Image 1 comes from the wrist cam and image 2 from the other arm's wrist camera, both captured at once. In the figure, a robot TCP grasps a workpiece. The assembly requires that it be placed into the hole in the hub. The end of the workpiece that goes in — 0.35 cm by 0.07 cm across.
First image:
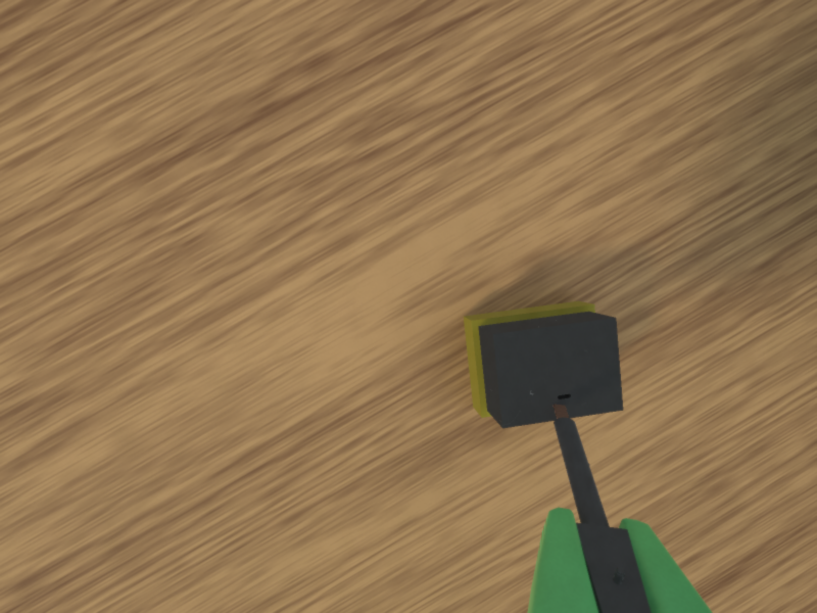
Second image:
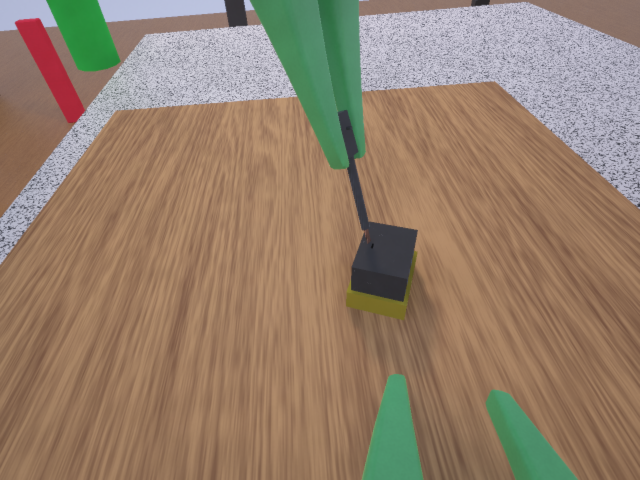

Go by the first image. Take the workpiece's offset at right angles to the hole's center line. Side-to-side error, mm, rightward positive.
-1.7 mm

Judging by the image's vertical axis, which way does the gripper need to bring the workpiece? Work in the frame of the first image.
Up

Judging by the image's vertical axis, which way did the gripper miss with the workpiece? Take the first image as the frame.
Down

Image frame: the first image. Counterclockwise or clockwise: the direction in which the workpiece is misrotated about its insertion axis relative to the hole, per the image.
clockwise

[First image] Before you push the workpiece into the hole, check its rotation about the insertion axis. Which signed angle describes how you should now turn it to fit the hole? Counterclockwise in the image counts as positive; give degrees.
+12°

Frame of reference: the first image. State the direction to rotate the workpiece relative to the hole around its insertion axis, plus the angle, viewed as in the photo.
counterclockwise, 12°

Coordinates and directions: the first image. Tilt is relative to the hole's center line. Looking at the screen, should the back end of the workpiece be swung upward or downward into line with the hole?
upward

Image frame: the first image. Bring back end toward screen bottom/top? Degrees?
Toward screen top, 19°

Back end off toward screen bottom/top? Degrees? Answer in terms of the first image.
Toward screen bottom, 19°

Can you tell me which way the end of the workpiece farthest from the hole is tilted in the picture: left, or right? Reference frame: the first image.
Left

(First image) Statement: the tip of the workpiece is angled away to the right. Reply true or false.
true
